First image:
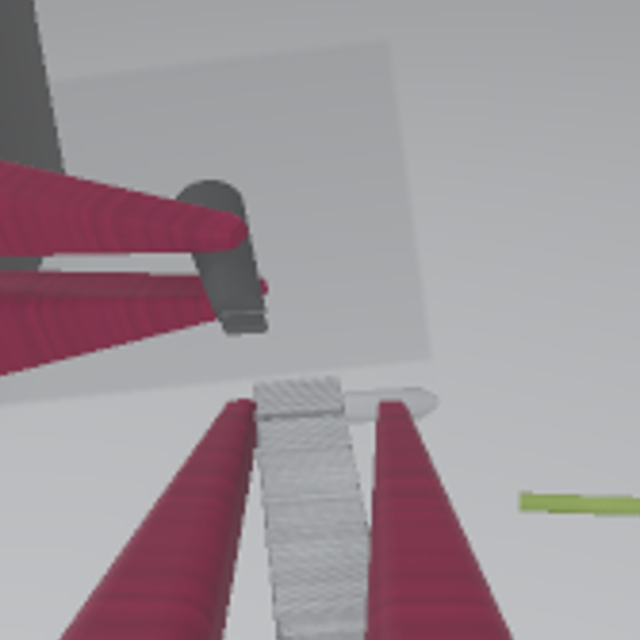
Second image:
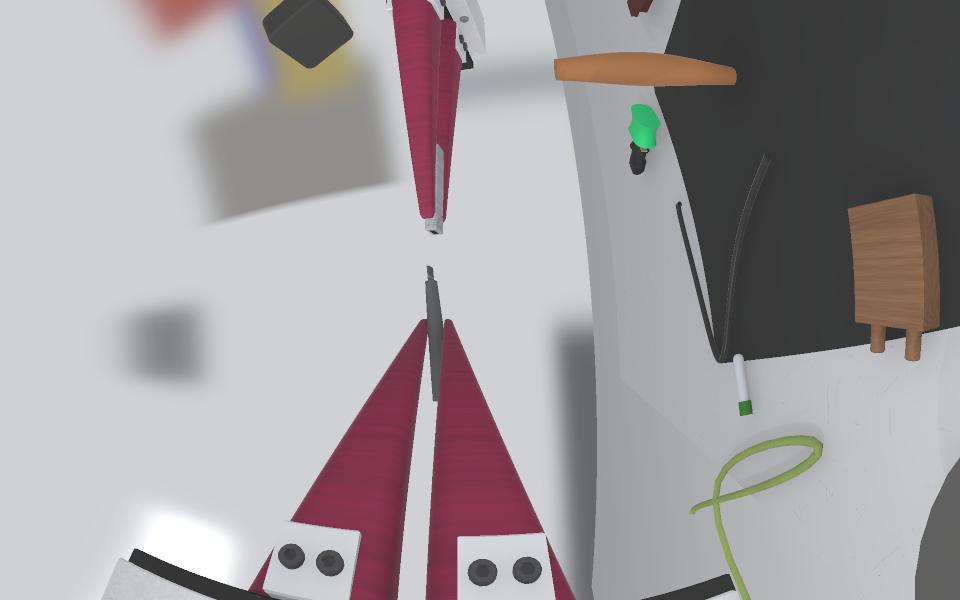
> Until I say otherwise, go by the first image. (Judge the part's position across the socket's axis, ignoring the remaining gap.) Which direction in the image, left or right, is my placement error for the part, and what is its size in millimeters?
Left, 4.7 mm
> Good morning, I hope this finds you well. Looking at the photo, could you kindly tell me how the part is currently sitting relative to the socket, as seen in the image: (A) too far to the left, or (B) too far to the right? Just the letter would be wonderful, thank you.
A
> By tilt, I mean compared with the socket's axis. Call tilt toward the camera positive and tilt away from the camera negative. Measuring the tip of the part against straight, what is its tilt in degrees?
+7°
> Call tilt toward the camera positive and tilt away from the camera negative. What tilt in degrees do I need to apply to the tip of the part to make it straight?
-7°
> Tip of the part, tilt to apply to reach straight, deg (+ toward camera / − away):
-7°
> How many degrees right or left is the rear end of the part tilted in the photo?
5° left.
